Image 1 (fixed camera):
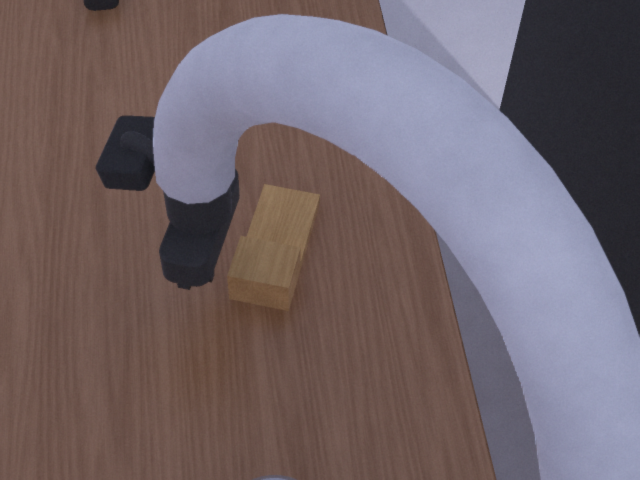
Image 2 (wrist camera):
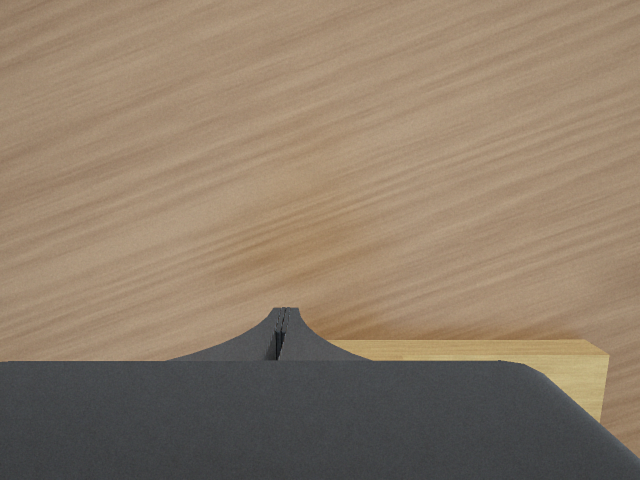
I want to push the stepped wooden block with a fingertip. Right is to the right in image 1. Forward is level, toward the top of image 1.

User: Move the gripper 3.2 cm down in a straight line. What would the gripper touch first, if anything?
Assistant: The table
